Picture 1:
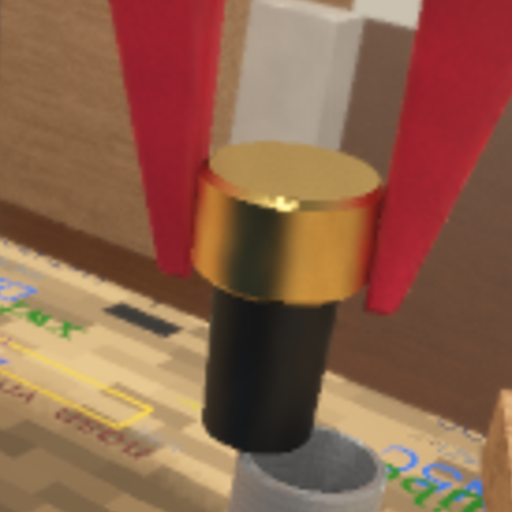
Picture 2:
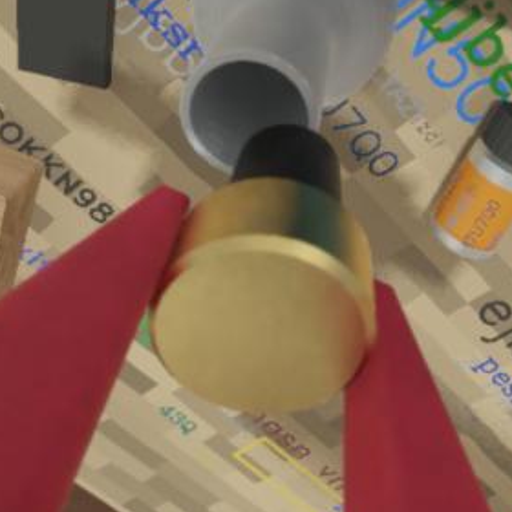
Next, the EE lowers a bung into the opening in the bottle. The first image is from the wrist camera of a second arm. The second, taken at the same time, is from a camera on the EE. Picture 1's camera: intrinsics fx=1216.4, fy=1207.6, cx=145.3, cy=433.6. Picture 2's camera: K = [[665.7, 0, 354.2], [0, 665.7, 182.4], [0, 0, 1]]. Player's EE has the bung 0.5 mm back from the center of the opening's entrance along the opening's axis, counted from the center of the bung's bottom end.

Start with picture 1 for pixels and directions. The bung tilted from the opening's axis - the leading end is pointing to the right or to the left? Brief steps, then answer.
Leading end at (256, 424)
30 mm back along its center line: (287, 217)
If it were straight, that would be at (295, 214)
The difference has a component of 7.2 px to the left
At about 8.18 px/mm, that's 7.2 / 8.18 = 0.9 mm
Its rear end leans asin(0.9 / 30) = 2° that way, so its leading end points to the right
=> right
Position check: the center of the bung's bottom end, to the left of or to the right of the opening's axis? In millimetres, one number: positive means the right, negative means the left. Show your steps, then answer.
Leading end at (256, 424), opening at (312, 458)
Gap along the axis ≈ 0.5 mm
Pushed straight in, it lands at (256, 428)
Its miss has a component of 61.4 px to the left
Scale that way ≈ 7.56 px/mm
Offset = 61.4 / 7.56 = 8.1 mm
=> -8.1
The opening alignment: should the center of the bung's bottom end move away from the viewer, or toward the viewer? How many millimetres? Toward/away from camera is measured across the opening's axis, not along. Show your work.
Picture 1: leading end at (256, 424), opening at (312, 458)
Picture 2: leading end at (288, 171), opening at (249, 118)
Let g be the gap along the axis, d the offset away from picture 1's camera, and s the offset to the right in picture 1
s ≈ -8.1 mm
In picture 1 it looks 2.9 mm out along the axis: 0.87 g + 0.49 d + 0.01 s = 2.9
In picture 2 it looks 4.9 mm out along the axis: 0.44 g + 0.9 d + 0.01 s = 4.9
Solving: g = 0.4 mm, d = 5.3 mm
=> toward, 5.3 mm
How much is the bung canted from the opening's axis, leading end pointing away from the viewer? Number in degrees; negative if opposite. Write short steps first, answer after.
If it were straight, the bung would be seen about 62° from end-on
It's seen about 59° from end-on
Its rear end leans 62 - 59 = 3° toward the viewer, so its leading end points away from the viewer
=> 3
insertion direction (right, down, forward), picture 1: [-0.11, 0.86, 0.49]
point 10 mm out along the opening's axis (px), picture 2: (235, 149)
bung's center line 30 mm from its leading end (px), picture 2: (267, 299)
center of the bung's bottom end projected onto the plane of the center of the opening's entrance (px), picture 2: (289, 169)
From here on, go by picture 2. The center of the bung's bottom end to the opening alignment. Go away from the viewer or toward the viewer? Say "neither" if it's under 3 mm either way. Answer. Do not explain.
toward
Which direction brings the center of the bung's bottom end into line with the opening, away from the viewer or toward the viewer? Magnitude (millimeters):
toward, 5.9 mm
